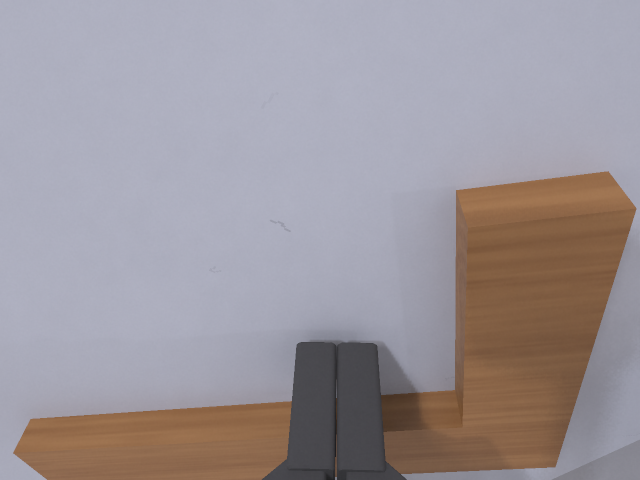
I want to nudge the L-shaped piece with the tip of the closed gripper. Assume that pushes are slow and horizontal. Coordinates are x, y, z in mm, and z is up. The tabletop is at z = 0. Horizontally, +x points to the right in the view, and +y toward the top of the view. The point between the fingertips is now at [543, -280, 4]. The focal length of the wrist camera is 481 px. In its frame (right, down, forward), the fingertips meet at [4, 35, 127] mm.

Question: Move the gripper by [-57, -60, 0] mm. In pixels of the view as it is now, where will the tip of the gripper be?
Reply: [169, 465]

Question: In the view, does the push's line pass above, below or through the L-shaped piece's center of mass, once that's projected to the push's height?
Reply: Above it

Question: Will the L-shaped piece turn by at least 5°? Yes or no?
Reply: Yes

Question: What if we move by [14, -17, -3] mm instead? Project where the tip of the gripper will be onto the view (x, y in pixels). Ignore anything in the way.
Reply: [383, 399]
